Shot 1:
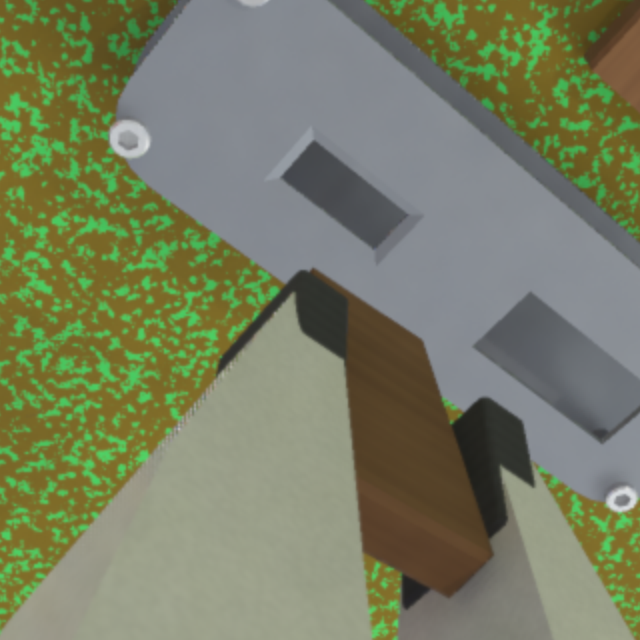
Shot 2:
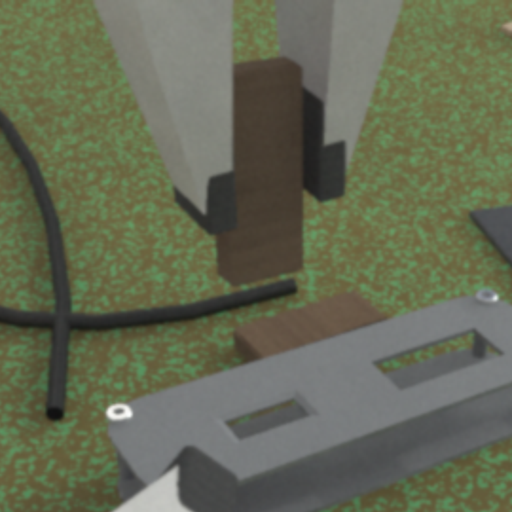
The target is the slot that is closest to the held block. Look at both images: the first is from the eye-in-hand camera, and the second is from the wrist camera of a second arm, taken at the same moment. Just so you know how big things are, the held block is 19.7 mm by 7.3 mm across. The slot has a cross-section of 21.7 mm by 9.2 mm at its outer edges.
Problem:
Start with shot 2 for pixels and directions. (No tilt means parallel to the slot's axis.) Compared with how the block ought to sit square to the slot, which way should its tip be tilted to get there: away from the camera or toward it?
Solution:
Away from the camera

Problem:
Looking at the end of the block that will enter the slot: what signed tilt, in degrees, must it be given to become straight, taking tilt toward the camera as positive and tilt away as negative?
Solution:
-5.3°

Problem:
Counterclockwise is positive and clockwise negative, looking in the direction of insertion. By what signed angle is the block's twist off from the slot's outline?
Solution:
+1.7°
